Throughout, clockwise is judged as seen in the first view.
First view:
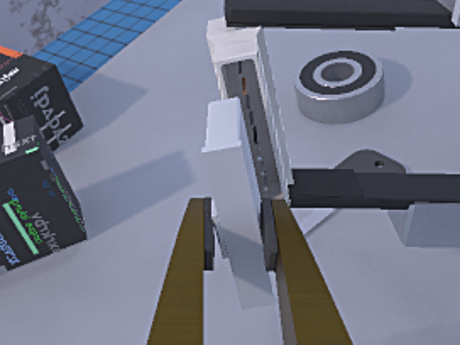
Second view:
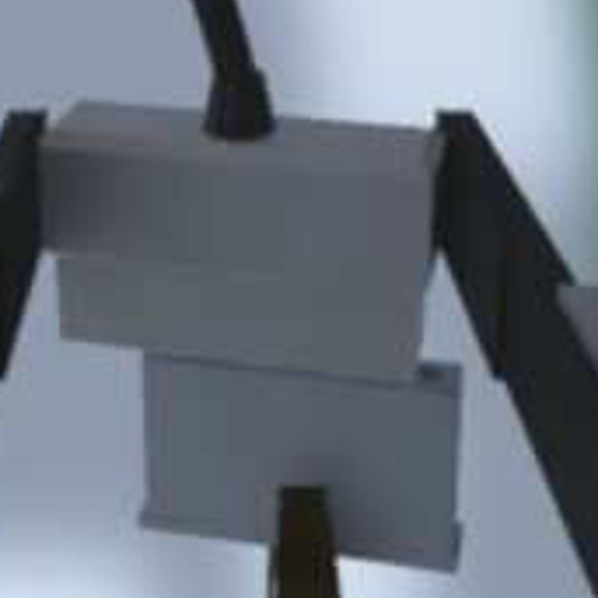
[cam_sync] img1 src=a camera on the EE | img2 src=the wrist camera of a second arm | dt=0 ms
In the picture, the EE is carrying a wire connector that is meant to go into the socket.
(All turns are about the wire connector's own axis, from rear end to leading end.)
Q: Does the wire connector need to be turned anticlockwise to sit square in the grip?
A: no
